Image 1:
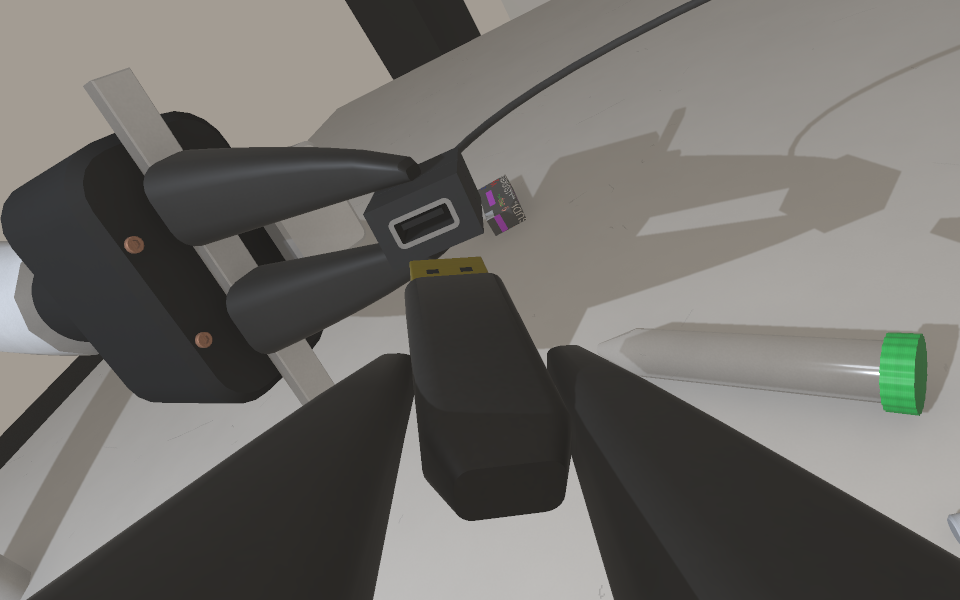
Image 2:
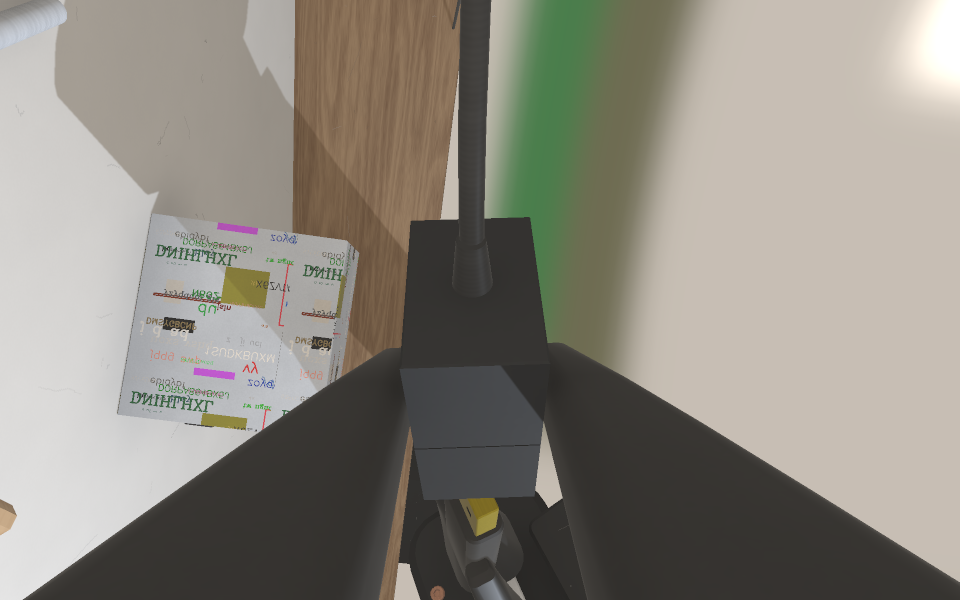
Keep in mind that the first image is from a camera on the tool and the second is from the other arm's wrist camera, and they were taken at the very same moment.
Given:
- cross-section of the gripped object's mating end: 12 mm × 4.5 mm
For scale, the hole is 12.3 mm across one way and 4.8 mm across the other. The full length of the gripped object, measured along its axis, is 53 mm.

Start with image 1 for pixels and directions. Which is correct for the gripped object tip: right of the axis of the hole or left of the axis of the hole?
Right
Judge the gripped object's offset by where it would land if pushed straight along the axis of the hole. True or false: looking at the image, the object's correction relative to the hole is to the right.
False
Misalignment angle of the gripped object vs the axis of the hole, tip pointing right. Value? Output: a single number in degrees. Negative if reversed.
-7
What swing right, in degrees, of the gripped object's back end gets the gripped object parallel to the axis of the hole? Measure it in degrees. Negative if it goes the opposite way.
-7
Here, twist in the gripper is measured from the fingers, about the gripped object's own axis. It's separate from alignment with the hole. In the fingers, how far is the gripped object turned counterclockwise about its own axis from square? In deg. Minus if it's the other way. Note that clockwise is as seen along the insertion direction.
-2
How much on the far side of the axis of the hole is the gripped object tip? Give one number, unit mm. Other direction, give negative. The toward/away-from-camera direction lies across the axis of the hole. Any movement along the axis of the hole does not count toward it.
-2.4
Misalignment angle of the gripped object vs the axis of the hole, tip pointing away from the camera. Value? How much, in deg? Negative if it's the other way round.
2
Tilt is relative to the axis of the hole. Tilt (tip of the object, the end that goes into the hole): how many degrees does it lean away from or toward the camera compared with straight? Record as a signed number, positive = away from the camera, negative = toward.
2°
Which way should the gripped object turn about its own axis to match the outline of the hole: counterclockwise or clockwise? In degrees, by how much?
23 deg counterclockwise
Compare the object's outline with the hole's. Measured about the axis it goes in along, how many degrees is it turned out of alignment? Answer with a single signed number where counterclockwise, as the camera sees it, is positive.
-23 degrees
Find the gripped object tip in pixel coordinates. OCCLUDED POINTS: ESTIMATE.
(446, 270)
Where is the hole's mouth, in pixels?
(424, 223)
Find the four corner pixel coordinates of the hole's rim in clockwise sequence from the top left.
(393, 225), (445, 202), (455, 222), (403, 244)
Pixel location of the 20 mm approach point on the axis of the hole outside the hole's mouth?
(417, 258)
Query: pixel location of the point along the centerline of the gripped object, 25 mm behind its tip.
(466, 340)
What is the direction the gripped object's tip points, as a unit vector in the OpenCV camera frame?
[-0.16, -0.40, 0.90]
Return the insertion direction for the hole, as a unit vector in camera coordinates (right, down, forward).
[-0.02, -0.43, 0.90]
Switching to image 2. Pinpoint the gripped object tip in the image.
(474, 484)
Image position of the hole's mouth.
(476, 424)
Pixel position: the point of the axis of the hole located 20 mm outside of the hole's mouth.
(478, 488)
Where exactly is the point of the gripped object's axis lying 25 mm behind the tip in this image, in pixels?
(472, 522)
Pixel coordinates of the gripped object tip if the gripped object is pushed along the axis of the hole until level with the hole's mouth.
(470, 390)
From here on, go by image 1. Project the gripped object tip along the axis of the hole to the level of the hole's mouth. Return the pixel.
(450, 216)
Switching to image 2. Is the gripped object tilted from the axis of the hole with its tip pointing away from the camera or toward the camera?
Toward
